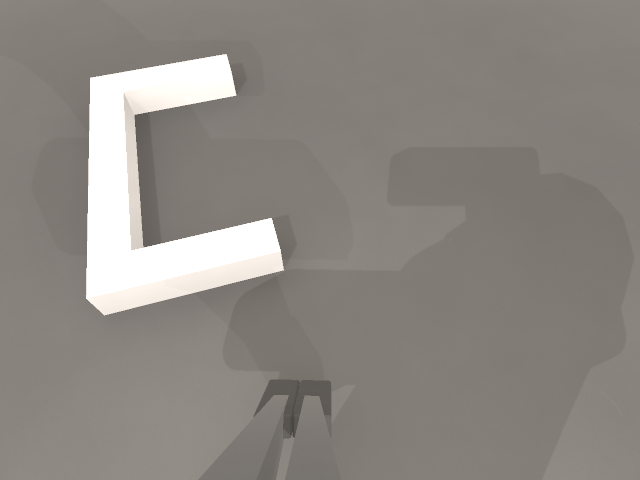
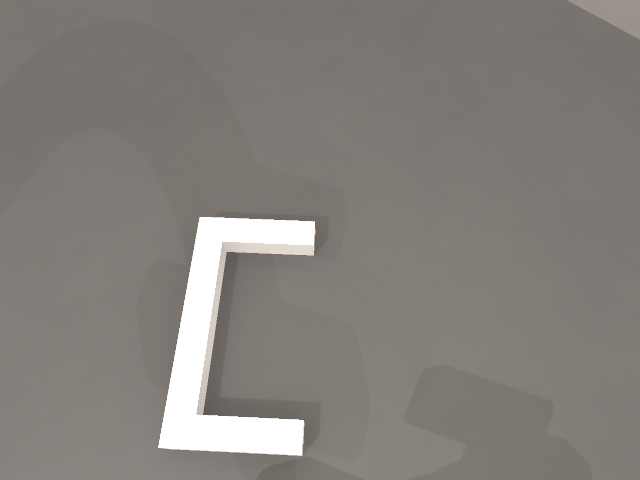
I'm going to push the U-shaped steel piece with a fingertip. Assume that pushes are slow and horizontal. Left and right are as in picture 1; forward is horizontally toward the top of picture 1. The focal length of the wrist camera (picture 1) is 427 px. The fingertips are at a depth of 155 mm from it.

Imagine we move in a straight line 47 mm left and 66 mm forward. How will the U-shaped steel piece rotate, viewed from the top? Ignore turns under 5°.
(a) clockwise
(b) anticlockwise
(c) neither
c
